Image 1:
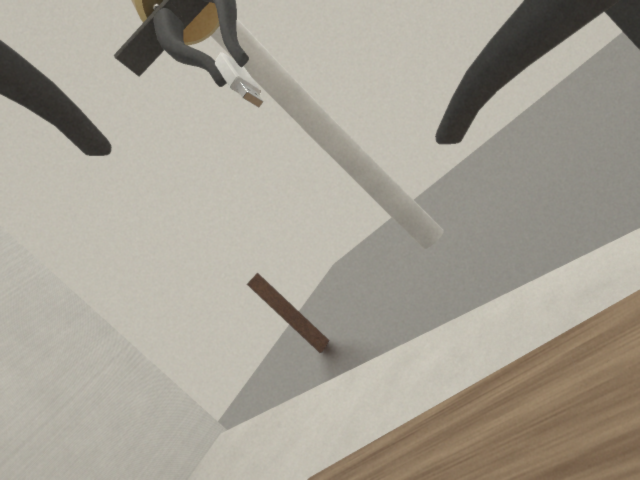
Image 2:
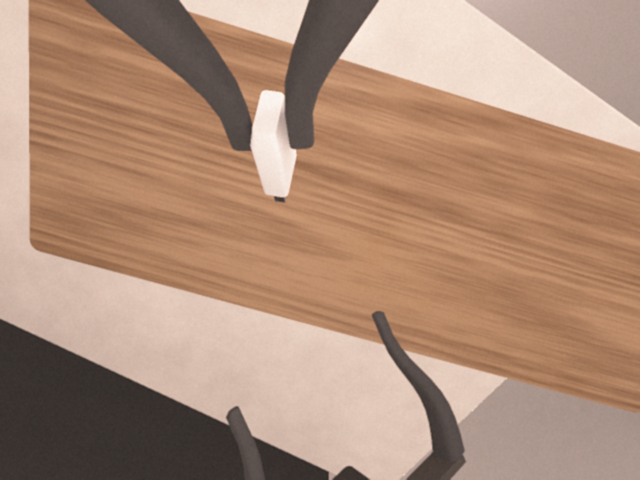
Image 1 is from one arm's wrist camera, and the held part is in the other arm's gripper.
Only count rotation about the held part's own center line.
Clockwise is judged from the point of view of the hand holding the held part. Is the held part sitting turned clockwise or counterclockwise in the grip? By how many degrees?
11.6° clockwise
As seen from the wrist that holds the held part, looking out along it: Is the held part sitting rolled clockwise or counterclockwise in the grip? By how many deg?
11.6° clockwise
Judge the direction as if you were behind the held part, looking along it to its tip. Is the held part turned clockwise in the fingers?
yes
